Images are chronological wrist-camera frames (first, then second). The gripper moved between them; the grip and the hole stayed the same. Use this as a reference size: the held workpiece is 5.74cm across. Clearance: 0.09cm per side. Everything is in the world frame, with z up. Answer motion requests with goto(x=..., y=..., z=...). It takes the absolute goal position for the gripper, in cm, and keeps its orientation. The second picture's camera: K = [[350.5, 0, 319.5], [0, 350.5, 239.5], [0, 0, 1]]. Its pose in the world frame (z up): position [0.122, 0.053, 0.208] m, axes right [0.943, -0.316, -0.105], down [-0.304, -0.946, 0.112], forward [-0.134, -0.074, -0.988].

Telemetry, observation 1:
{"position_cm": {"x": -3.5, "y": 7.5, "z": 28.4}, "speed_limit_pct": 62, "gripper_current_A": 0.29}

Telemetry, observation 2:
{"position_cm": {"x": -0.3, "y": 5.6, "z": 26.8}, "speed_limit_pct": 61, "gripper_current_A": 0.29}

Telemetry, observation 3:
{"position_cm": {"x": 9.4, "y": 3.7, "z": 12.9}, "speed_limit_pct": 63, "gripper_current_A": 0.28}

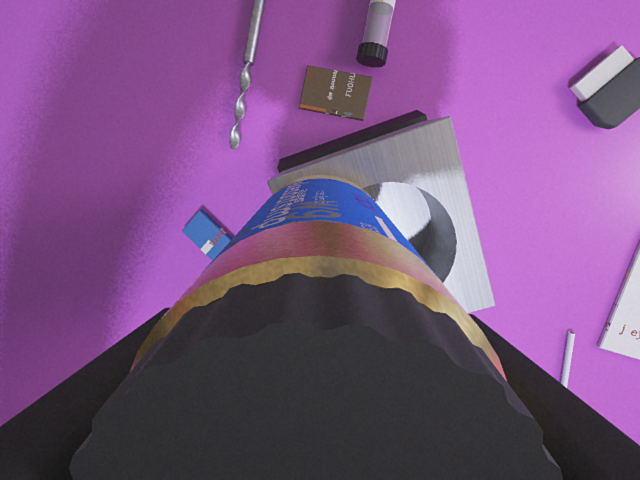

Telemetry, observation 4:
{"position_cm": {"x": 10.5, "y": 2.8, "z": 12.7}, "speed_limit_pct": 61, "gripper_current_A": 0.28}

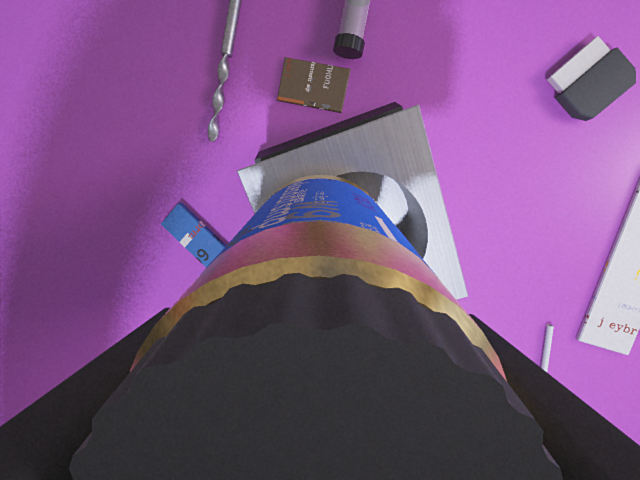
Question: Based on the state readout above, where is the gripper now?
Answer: {"x": 10.5, "y": 2.8, "z": 12.7}
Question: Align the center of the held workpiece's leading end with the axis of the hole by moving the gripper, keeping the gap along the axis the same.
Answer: goto(x=12.1, y=2.3, z=12.6)
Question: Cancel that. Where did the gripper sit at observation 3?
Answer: {"x": 9.4, "y": 3.7, "z": 12.9}
